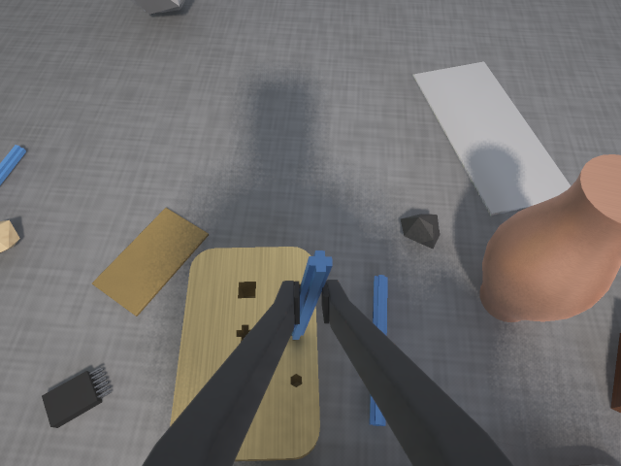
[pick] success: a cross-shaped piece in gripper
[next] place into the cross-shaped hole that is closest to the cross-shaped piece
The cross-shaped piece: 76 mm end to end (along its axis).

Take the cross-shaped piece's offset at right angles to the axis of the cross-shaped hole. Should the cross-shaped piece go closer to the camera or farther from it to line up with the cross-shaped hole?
Farther

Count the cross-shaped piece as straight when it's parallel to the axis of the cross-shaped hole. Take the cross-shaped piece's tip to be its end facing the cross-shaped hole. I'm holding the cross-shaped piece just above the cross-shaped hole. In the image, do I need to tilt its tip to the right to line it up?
Yes

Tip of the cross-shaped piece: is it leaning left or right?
Left.

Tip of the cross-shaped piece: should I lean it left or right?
Right.
